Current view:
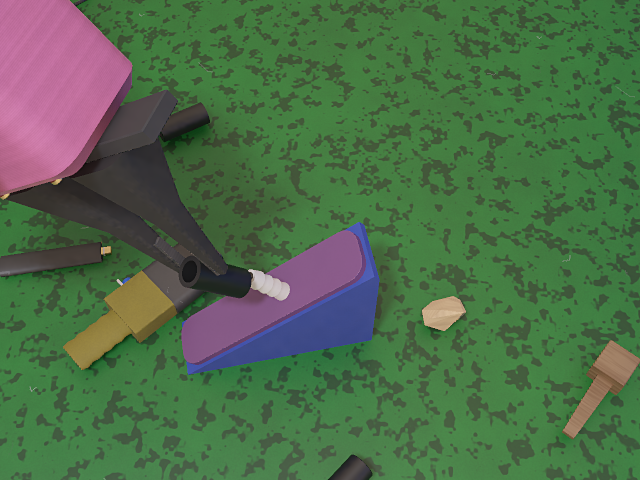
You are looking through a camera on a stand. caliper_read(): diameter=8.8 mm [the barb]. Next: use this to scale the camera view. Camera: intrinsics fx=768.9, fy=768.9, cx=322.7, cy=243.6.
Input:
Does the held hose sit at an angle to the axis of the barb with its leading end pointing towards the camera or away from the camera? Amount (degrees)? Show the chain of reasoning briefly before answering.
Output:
If it were straight, the held hose would be seen about 46° from end-on
It's seen about 46° from end-on
Its tail end leans 46 - 46 = 0°
Final answer: 0 degrees

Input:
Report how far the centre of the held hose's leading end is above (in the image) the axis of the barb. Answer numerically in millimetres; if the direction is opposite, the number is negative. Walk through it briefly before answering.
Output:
Leading end at (241,283), barb at (249,276)
Gap along the axis ≈ 4.1 mm
Pushed straight on, it lands at (247,285)
Its miss has a component of 9.3 px down in the image
Scale that way ≈ 2.27 px/mm
Offset = 9.3 / 2.27 = 4.1 mm
Final answer: -4.1
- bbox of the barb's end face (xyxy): [243, 269, 255, 284]
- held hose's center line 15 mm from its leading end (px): (216,277)
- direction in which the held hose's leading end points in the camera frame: [0.63, 0.20, 0.75]
